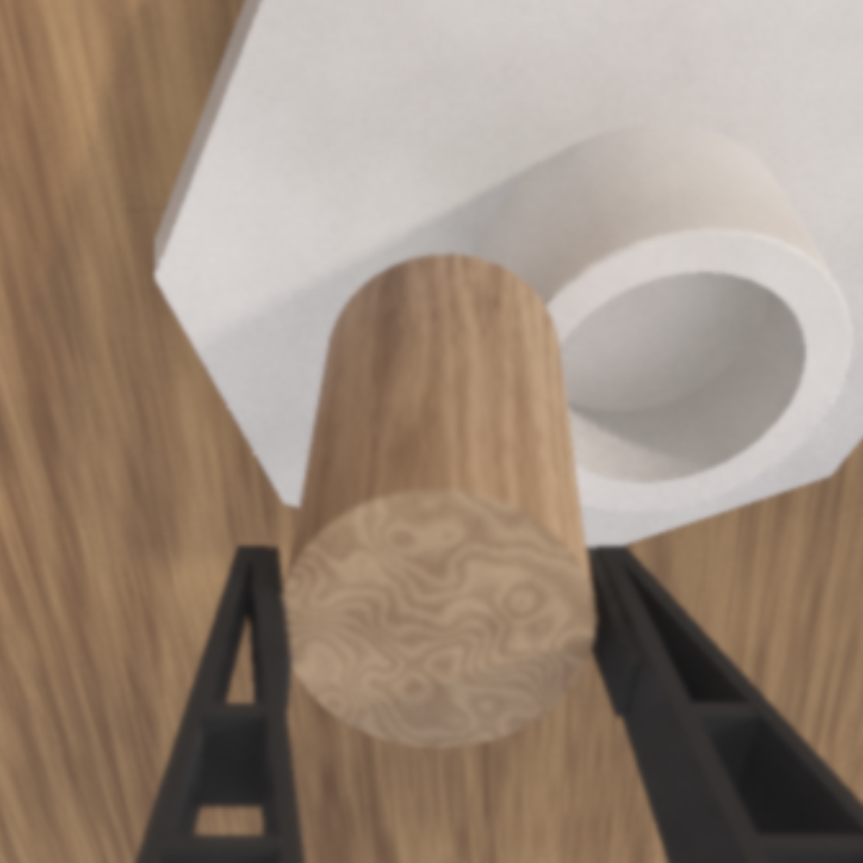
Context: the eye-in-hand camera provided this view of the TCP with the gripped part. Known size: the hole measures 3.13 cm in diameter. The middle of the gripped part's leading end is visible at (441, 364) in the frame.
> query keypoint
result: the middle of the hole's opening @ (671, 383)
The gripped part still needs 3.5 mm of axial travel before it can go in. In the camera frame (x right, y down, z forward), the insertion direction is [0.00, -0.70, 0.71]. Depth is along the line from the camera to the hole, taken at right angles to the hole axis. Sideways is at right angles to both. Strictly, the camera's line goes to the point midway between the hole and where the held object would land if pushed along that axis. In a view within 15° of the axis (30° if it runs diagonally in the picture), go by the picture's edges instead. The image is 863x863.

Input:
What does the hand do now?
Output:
Tilt the gripped part's back end 4 degrees right and 14 degrees away from the camera, pivoting on its tip. Shift the gripped part 24 mm right and 17 mm away from the camera. Then push it straight in.
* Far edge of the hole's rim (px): (695, 474)
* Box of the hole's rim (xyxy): [541, 271, 805, 482]
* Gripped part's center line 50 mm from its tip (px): (435, 593)
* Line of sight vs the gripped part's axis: 24 degrees
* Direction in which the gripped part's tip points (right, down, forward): [0.17, -0.55, 0.82]
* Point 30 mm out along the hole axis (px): (739, 549)
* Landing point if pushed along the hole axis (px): (437, 347)
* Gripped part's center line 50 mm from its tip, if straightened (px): (511, 675)
